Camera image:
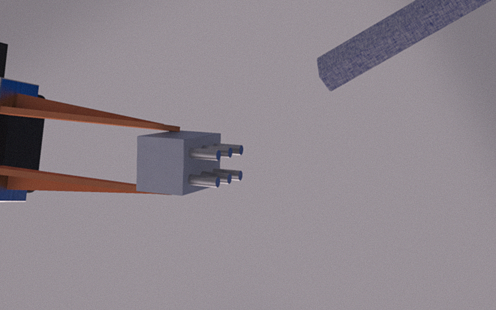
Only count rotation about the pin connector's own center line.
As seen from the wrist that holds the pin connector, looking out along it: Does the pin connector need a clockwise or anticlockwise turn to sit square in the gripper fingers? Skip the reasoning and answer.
Anticlockwise

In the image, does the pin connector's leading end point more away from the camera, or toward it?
Toward

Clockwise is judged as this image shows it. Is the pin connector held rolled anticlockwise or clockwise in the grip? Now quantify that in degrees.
8 degrees anticlockwise
